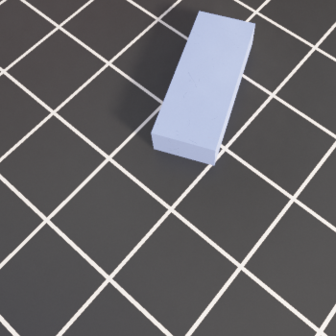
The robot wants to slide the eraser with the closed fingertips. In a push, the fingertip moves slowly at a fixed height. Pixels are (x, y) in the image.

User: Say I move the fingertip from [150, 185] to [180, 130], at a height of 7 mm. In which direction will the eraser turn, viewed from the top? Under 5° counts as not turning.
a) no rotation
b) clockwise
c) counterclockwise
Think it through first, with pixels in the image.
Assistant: In the image, it goes mostly up.
The center of mass is at [206, 84].
The push's line passes through the center of mass.
Pushing up, through the center of mass, slides it with almost no turn.
Answer: a
